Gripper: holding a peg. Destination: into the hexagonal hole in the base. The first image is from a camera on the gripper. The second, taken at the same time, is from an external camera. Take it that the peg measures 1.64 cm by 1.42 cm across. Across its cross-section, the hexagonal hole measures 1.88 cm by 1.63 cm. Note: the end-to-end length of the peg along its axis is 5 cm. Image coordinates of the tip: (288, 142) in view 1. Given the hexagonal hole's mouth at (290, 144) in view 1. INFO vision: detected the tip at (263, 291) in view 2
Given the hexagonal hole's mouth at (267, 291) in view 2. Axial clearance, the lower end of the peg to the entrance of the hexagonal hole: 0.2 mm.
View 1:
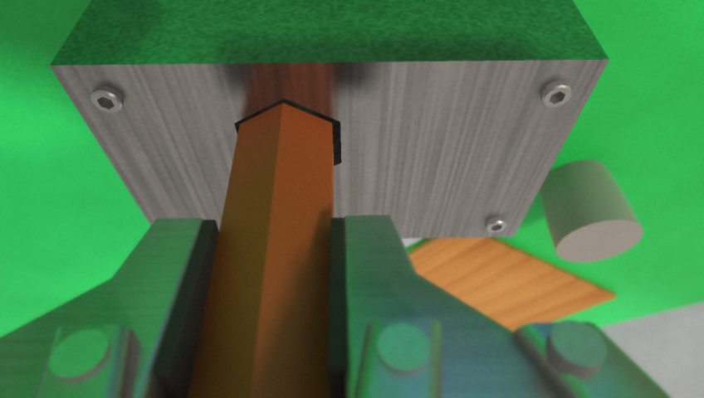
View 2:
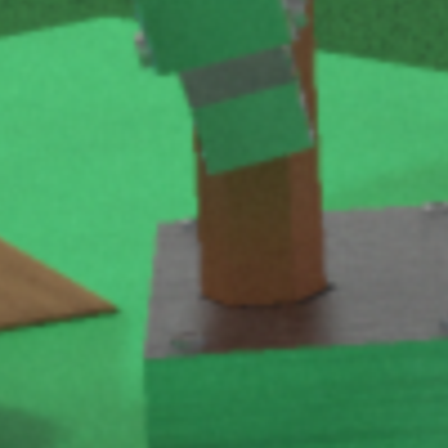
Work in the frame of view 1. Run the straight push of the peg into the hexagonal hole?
Yes. It's lined up and straight, so push it straight in.
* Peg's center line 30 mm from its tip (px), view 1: (272, 321)
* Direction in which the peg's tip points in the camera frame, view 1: [-0.02, -0.79, 0.61]
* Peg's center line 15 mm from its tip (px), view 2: (258, 178)
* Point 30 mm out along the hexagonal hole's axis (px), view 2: (256, 66)
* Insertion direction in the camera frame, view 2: [0.04, 1.00, 0.08]
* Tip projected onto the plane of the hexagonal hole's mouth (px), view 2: (263, 292)
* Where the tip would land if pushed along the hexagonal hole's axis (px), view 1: (289, 141)
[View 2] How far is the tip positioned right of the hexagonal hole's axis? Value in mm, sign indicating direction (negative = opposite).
-0.5
